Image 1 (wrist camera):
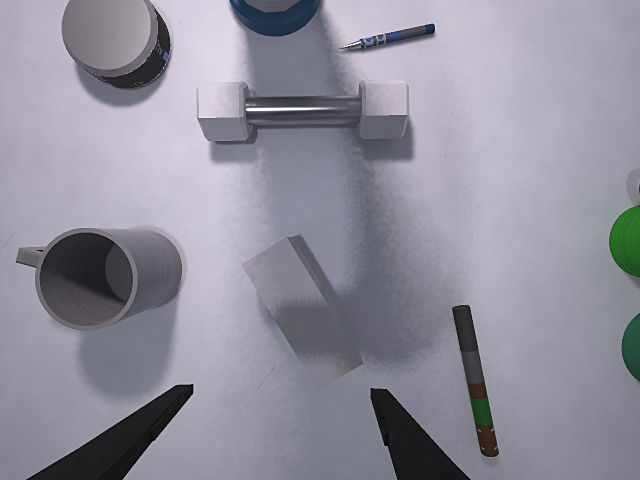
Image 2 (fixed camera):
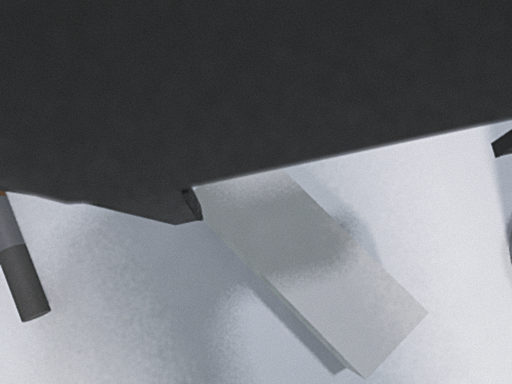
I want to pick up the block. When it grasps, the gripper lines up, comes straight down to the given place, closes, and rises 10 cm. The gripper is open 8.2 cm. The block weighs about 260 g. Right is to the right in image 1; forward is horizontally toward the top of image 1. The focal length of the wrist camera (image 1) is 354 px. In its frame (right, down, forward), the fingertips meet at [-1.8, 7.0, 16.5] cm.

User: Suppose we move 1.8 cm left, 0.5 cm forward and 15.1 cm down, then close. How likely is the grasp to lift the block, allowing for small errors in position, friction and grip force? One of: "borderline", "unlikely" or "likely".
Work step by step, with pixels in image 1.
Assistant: Open fingertips: [235, 309] and [327, 311]
Their height above the table: 2.9 cm
Way in: a finger hits the block at [328, 315].
Answer: unlikely
